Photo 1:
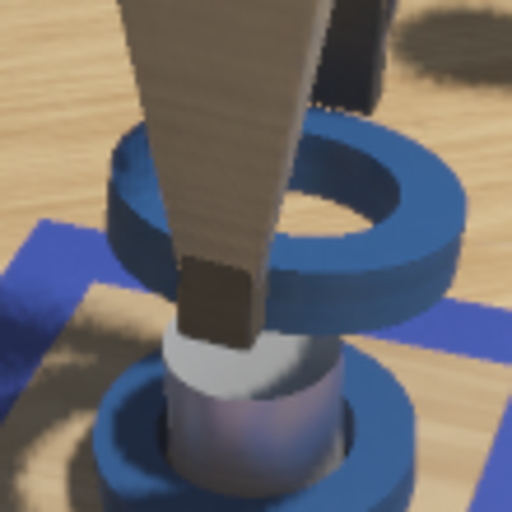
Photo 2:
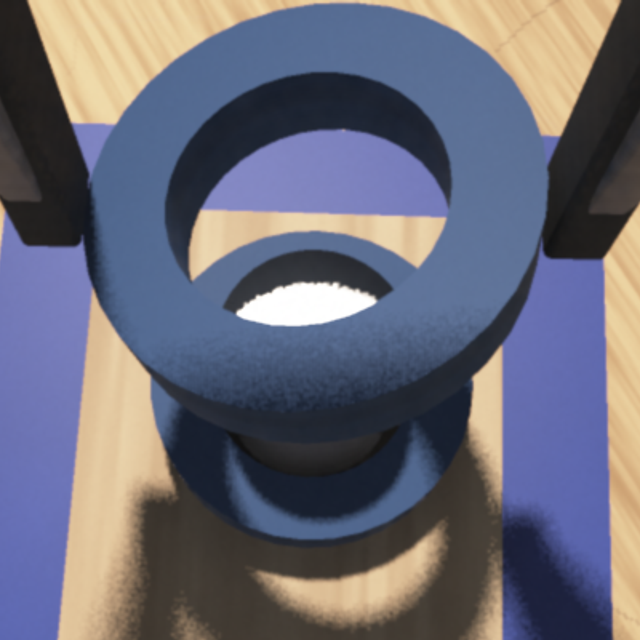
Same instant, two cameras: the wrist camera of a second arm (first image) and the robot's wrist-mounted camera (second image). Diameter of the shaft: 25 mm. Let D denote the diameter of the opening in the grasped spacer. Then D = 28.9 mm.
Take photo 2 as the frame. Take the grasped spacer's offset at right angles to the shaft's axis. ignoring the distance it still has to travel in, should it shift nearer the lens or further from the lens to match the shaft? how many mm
nearer the lens, 5 mm

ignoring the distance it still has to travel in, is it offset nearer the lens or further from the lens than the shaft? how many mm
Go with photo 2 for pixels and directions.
further from the lens, 5 mm

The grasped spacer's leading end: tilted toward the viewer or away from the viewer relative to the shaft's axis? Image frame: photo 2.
toward

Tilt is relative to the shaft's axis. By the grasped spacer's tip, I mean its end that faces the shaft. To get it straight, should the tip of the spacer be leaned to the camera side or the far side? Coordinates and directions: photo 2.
Lean it 5° to the far side.
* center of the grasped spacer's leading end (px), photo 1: [282, 242]
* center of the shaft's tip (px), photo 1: [253, 341]
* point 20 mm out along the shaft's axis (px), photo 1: [249, 224]
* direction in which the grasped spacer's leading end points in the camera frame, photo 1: [-0.15, 0.81, 0.56]
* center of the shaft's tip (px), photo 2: [312, 340]
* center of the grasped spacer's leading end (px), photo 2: [316, 242]
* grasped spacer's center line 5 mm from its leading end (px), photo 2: [310, 217]
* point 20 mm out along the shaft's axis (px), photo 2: [316, 274]
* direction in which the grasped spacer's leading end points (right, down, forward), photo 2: [0.20, 0.29, 0.94]
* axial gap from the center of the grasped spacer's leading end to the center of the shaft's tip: 18 mm
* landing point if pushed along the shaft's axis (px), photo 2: [313, 306]
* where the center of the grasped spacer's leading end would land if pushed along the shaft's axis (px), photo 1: [285, 347]

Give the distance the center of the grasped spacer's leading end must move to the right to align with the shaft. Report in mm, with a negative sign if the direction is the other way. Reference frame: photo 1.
-4

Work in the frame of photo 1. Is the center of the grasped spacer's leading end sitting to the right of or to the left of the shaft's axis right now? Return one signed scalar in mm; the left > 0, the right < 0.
-4
